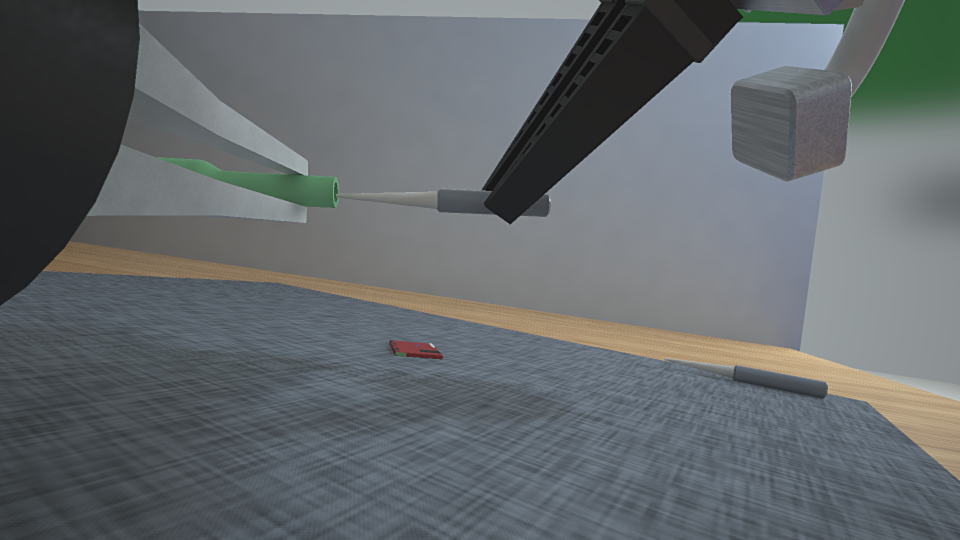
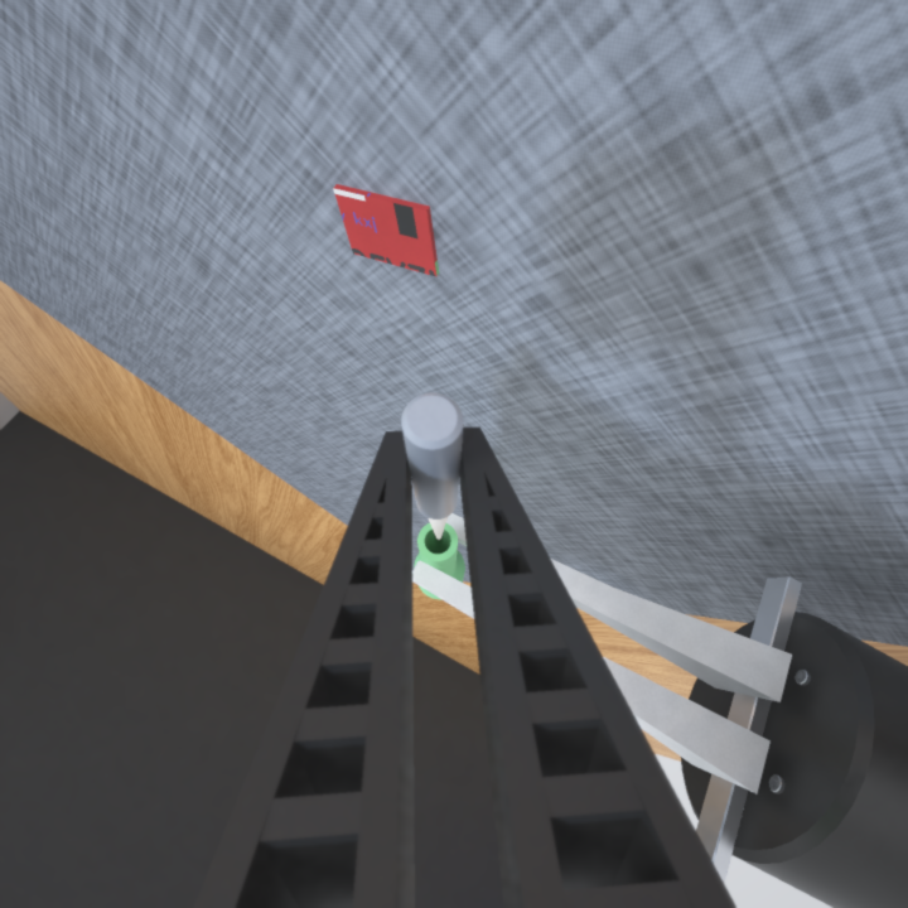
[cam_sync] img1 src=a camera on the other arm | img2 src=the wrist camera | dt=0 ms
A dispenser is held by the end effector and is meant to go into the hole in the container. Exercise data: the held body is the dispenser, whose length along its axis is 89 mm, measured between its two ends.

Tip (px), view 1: (336, 195)
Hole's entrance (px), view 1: (335, 192)
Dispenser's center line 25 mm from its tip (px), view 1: (398, 198)
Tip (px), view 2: (438, 536)
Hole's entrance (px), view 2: (437, 540)
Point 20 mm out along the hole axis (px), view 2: (436, 526)
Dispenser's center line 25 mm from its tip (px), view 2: (437, 517)
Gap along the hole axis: 0 mm
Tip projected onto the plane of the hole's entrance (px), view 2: (438, 537)
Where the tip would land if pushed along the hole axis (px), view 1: (335, 195)
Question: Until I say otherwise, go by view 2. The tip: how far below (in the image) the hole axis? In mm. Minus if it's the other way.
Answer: -1
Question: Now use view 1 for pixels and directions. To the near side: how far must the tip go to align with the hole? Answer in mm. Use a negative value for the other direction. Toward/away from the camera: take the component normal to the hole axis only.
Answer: 0
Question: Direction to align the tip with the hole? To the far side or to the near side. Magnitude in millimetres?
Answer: 0 mm
